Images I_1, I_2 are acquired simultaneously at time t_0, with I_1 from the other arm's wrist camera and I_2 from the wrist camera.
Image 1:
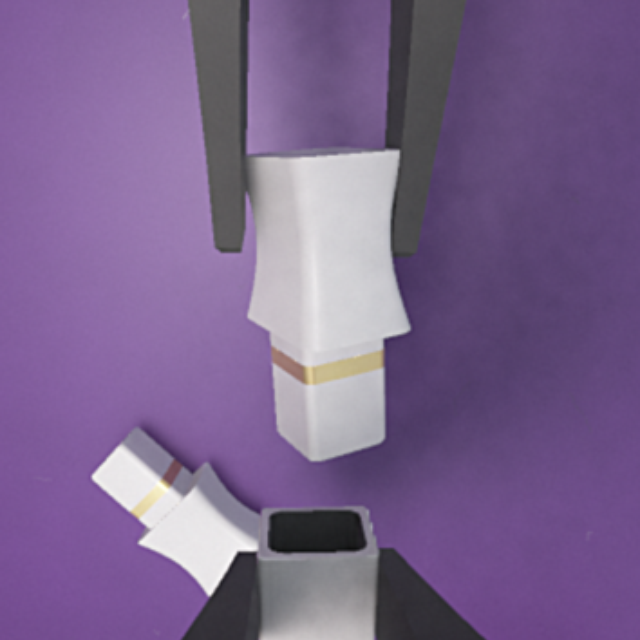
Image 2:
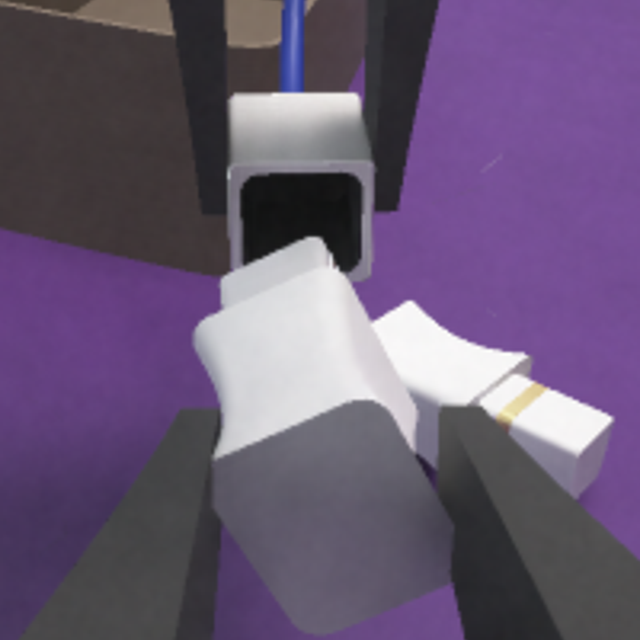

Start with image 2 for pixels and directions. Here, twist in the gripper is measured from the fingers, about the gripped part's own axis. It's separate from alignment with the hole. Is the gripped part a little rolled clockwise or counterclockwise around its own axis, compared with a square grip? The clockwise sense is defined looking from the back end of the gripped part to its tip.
Counterclockwise
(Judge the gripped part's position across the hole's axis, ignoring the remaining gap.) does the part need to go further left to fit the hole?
no
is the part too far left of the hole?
yes
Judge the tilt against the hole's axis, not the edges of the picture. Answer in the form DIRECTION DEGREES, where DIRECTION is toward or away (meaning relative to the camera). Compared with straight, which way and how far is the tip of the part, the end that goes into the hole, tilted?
away 7
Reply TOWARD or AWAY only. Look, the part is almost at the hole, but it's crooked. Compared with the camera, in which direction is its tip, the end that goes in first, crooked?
AWAY
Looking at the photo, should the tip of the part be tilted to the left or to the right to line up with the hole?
To the right.
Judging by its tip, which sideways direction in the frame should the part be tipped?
Right
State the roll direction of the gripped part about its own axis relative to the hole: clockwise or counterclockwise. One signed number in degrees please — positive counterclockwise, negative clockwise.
25
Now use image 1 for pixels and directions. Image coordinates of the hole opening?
[316, 530]
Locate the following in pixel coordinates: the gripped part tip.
[330, 436]
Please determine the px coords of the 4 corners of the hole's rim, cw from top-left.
[270, 511], [357, 509], [367, 550], [268, 552]
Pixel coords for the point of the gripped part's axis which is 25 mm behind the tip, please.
[324, 316]
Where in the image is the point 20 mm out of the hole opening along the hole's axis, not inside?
[316, 441]
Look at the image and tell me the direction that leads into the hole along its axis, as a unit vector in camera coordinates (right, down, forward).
[0.01, 0.99, 0.11]
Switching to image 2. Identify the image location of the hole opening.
[301, 225]
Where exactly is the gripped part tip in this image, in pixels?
[290, 298]
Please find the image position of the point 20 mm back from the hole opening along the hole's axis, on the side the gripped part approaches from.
[308, 293]
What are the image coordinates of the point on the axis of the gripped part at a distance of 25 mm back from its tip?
[309, 384]
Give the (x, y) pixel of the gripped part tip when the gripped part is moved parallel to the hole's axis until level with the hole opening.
[284, 226]
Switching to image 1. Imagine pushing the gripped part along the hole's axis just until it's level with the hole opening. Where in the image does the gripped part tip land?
[329, 529]
